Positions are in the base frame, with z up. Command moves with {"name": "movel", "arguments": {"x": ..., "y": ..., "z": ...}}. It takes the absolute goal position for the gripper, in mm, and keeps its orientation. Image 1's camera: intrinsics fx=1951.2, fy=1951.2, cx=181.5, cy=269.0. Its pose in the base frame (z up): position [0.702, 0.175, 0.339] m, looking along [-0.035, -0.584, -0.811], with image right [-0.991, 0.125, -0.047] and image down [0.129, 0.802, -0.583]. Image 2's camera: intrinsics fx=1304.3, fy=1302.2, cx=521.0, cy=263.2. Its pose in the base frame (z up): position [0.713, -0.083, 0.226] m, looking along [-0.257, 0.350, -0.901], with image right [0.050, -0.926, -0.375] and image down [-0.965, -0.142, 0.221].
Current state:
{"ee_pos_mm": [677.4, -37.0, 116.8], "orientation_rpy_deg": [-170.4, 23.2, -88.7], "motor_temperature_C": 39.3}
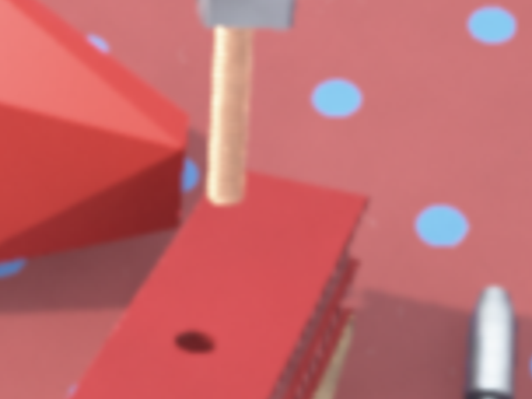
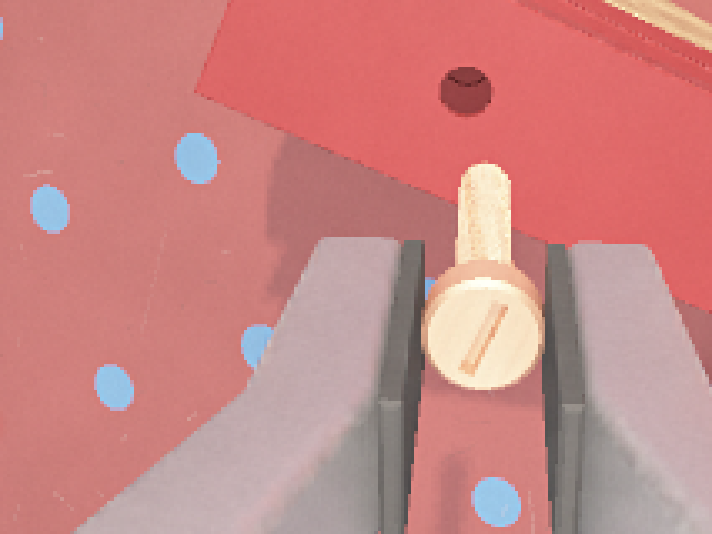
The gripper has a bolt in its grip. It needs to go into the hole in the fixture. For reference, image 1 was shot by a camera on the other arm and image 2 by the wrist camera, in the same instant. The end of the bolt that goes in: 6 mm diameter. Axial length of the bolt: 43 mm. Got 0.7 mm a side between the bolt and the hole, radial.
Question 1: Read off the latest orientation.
[-170.4, 23.2, -88.7]
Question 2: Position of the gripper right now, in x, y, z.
[677.4, -37.0, 116.8]
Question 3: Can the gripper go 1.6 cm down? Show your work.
Now at [677.4, -37.0, 116.8]
Move by [0.0, 0.0, -16.0]
x: 677.4 + 0.0 = 677.4
y: -37.0 + 0.0 = -37.0
z: 116.8 - 16.0 = 100.8
Final answer: {"name": "movel", "arguments": {"x": 677.4, "y": -37.0, "z": 100.8}}
